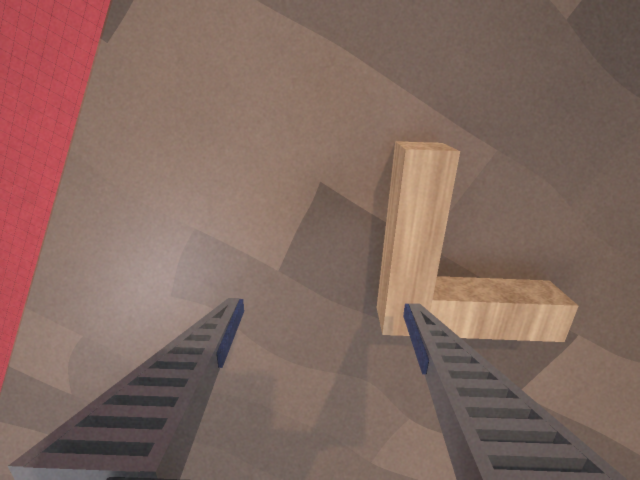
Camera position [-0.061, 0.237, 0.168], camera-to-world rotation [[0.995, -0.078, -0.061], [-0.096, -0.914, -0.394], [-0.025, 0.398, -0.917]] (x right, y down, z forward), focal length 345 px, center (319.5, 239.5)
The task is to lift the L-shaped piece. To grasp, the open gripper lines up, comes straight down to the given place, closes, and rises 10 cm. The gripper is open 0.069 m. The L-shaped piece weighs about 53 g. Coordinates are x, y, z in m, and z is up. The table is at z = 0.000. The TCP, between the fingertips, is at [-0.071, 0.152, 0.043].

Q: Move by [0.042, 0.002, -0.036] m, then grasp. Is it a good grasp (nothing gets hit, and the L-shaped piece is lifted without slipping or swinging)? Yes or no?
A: Yes
